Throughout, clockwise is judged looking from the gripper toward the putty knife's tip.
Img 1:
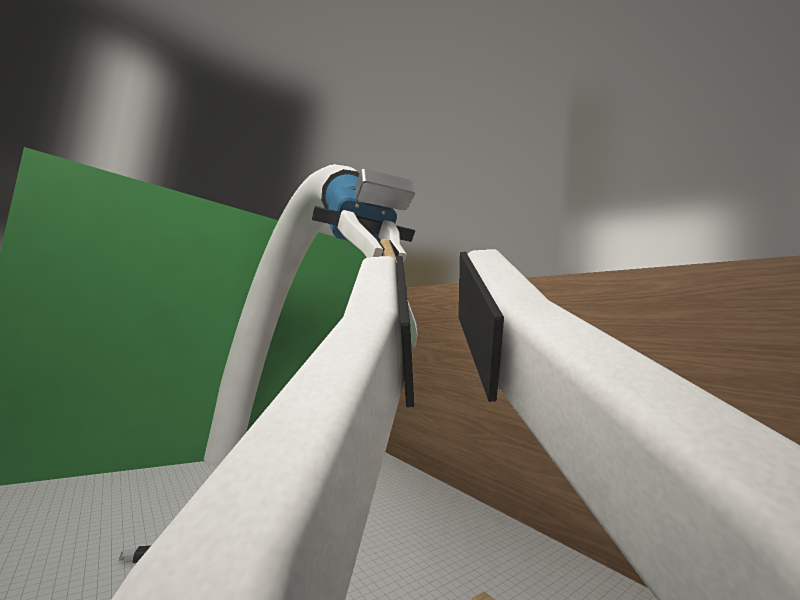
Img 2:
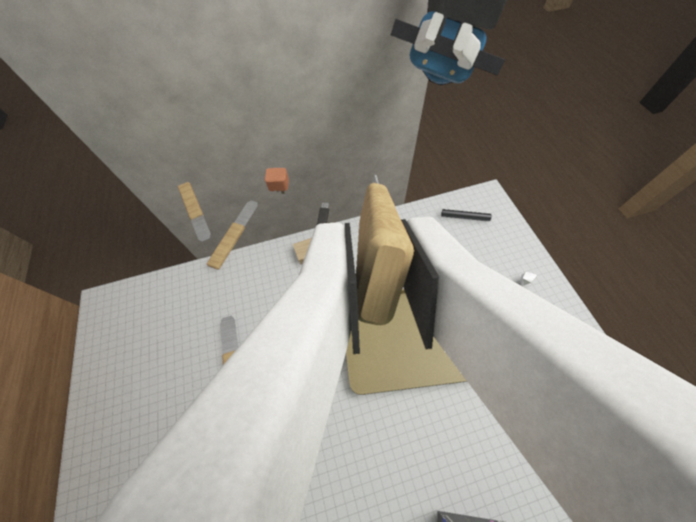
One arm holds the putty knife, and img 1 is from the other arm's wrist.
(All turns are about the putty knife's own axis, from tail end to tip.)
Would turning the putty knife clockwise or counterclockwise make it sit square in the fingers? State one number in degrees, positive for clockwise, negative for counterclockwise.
-15
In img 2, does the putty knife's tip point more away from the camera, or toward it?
away
